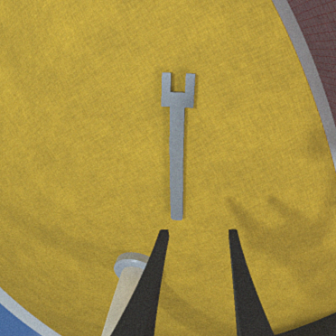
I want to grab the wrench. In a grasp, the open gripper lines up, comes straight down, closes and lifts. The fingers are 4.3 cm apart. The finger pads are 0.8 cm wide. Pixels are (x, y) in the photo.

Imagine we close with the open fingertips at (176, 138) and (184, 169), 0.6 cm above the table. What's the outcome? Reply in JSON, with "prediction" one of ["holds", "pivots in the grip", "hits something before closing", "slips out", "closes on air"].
{"prediction": "hits something before closing"}
